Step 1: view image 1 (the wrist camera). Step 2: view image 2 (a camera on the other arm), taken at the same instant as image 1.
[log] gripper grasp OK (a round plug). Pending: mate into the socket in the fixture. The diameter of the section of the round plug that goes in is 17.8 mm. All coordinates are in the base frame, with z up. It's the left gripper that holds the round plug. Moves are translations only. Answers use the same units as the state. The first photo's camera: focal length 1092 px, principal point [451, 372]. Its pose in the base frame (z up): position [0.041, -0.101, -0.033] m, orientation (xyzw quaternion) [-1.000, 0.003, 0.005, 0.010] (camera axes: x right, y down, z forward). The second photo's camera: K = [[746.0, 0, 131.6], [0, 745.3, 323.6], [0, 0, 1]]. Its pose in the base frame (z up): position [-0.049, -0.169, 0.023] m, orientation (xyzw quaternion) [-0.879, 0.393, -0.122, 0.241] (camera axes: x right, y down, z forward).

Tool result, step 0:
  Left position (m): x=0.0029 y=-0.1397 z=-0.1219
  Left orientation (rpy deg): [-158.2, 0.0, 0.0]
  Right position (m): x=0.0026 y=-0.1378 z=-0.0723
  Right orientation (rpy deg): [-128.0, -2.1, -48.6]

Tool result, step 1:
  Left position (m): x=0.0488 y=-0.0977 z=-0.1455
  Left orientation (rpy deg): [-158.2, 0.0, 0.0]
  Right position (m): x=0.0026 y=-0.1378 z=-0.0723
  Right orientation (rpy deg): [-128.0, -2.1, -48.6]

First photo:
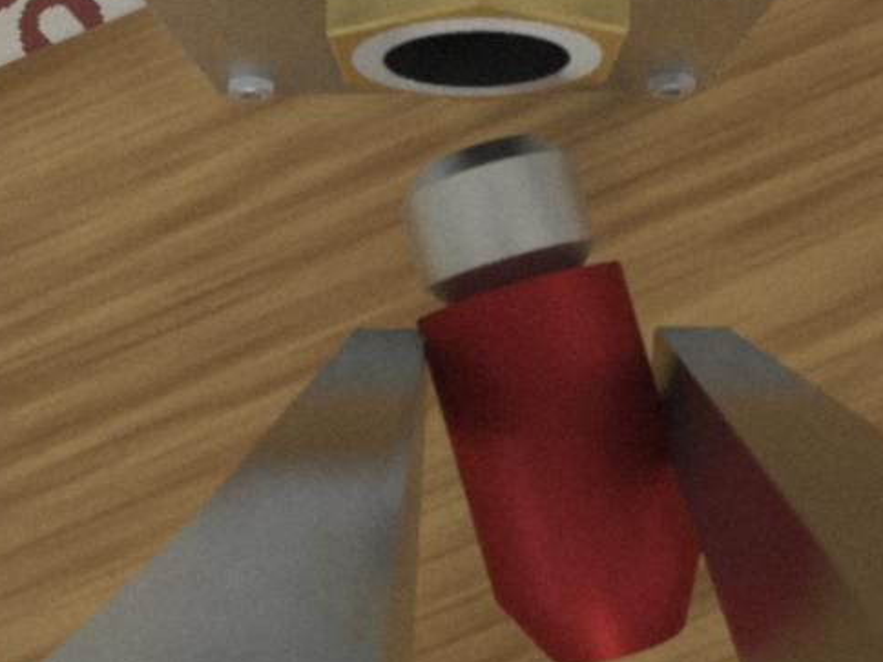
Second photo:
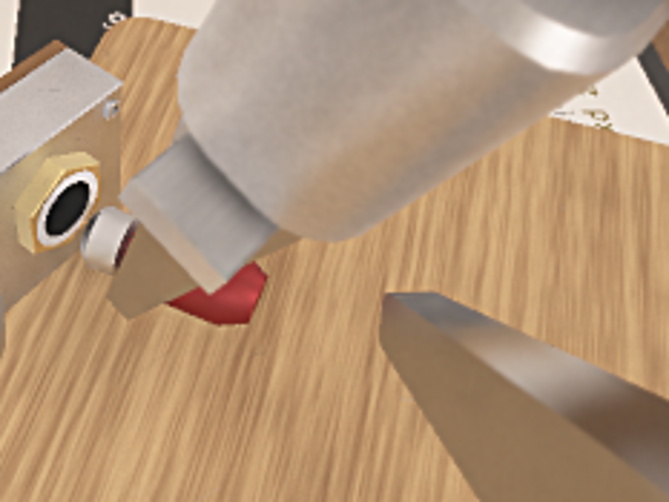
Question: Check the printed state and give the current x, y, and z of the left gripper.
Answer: x=0.0488 y=-0.0977 z=-0.1455
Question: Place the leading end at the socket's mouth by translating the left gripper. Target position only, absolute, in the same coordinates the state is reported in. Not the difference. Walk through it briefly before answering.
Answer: Now at x=0.0488 y=-0.0977 z=-0.1455
Move by x=-0.0002 y=0.0086 z=0.0034
x: 0.0488 - 0.0002 = 0.0486
y: -0.0977 + 0.0086 = -0.0891
z: -0.1455 + 0.0034 = -0.1421
Answer: x=0.0486 y=-0.0891 z=-0.1421
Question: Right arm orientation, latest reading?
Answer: [-128.0, -2.1, -48.6]
